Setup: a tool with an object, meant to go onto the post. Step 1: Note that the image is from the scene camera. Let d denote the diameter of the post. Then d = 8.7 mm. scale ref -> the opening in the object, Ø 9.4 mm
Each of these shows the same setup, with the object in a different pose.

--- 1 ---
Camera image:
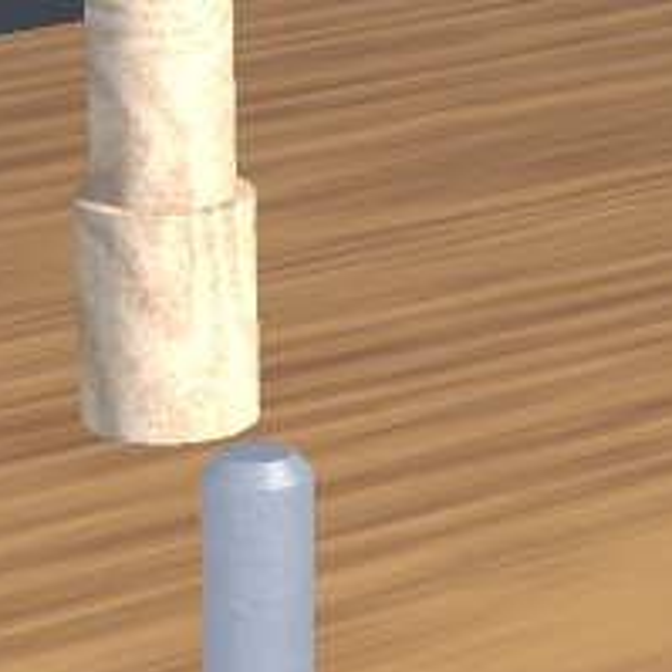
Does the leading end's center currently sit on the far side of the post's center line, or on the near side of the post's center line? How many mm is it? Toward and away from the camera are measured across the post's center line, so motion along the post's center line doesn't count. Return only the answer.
4.8 mm to the far side
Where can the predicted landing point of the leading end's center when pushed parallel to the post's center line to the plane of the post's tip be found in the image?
[170, 431]

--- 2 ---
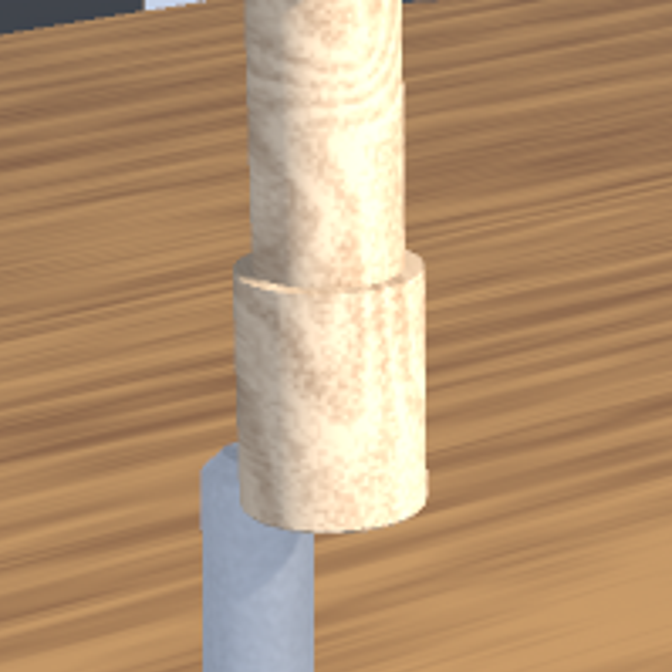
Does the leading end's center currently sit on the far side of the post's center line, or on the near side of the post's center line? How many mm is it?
12.5 mm to the near side
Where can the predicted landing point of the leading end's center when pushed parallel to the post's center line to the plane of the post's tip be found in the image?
[333, 507]

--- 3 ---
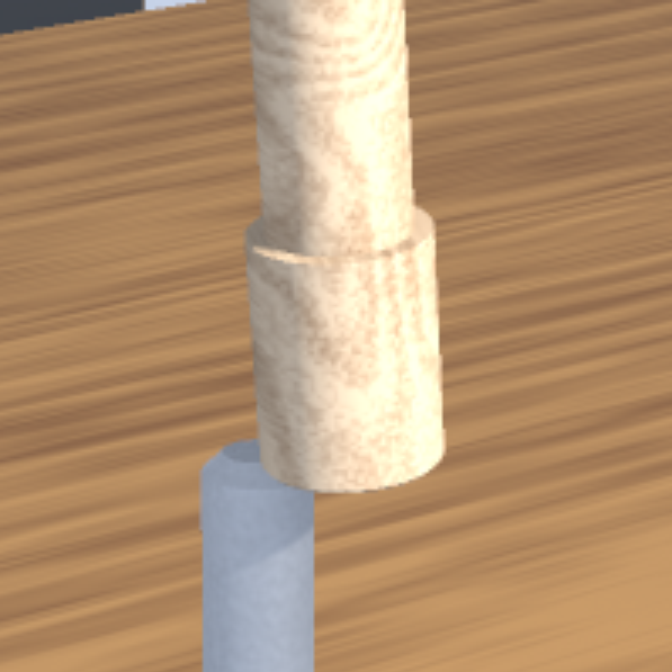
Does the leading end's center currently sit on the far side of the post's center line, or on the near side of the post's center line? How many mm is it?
6.6 mm to the near side
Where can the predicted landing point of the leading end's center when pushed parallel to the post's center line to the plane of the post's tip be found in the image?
[352, 480]

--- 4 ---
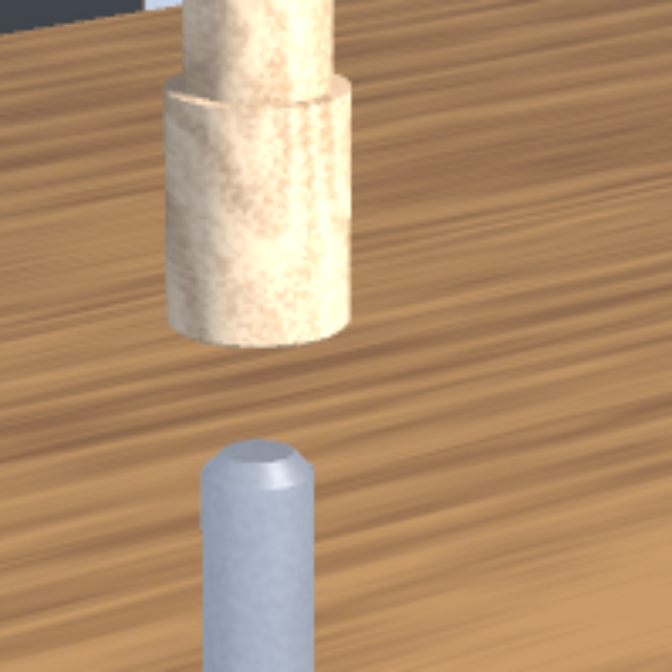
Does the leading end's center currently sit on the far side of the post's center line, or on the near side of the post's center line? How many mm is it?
0.0 mm
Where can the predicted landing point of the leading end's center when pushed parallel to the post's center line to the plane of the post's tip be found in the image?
[258, 451]

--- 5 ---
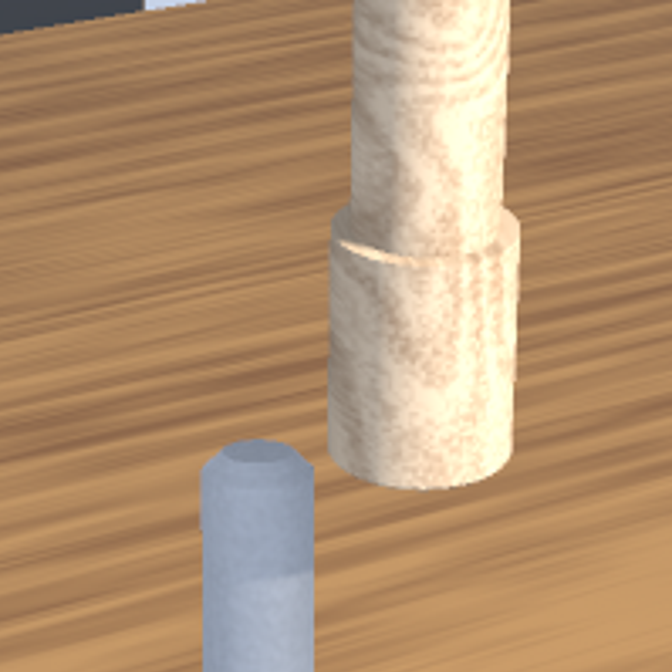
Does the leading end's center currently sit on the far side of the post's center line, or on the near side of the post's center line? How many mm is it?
6.4 mm to the near side
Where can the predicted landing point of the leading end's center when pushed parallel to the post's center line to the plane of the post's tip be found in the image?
[418, 480]
